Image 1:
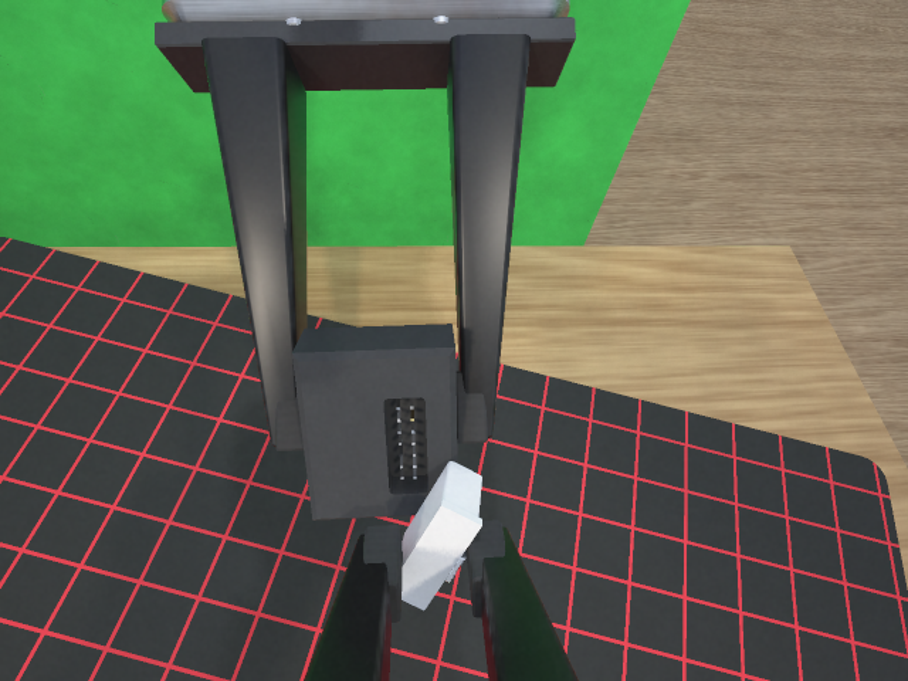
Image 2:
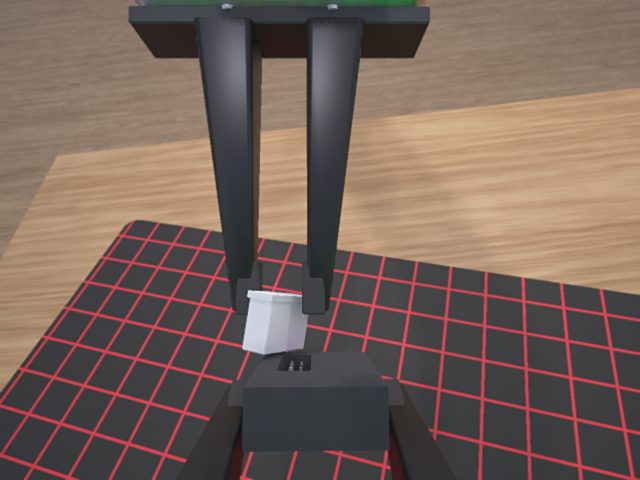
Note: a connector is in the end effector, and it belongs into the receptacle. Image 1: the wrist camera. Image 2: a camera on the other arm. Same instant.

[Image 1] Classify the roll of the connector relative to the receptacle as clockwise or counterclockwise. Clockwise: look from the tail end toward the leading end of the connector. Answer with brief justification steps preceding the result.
Across its leading end, its midline runs from [426, 497] to [458, 514]
Matched to the receptacle, that would run from [424, 505] to [460, 506]
So it's rolled about 28° clockwise
Answer: clockwise
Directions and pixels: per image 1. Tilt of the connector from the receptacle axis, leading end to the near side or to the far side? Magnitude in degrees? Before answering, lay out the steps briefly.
Leading end at [442, 506]
10 mm back along its center line: [437, 534]
If it were straight, that would be at [444, 535]
The difference has a component of 0.1 px to the near side
At about 3.8 px/mm, that's 0.1 / 3.8 = 0.0 mm
Its tail end leans asin(0.0 / 10) = 0° that way
Answer: 0°
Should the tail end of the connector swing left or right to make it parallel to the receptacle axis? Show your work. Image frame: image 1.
Leading end at [442, 506]
10 mm back along its center line: [437, 534]
If it were straight, that would be at [444, 535]
The difference has a component of 7.0 px left
At about 4.68 px/mm, that's 7.0 / 4.68 = 1.5 mm
Its tail end leans asin(1.5 / 10) = 9° that way, so its leading end points right
Answer: right
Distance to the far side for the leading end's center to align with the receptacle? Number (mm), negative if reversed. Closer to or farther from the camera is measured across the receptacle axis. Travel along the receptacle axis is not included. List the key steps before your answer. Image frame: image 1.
Image 1: leading end at [442, 506], receptacle at [406, 447]
Image 2: leading end at [274, 349], receptacle at [295, 362]
Let g be the gap along the axis, d the offset away from image 1's camera, and s the offset to the right in image 1
s ≈ 7.8 mm
In image 1 it looks 13.0 mm out along the axis: 0.52 g + 0.85 d - 0.05 s = 13.0
In image 2 it looks 4.2 mm out along the axis: 0.98 g + 0.18 d + 0.01 s = 4.2
Solving: g = 1.5 mm, d = 14.8 mm
Answer: -14.8
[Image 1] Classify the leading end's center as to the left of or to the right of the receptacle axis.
right
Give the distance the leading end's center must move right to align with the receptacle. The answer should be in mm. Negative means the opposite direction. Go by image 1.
-7.8
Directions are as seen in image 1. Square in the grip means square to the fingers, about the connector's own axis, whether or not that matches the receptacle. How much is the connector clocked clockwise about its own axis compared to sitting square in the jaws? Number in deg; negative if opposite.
28
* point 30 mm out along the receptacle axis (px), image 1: [403, 538]
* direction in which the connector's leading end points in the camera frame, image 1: [0.10, -0.36, 0.93]
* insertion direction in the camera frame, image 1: [-0.05, -0.37, 0.93]
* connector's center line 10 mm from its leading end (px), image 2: [279, 318]
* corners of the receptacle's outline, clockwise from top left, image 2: [283, 354], [311, 354], [310, 370], [276, 371]
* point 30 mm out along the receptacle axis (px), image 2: [295, 258]
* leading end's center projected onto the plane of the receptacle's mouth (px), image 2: [274, 353]
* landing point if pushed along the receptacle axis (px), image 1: [442, 502]
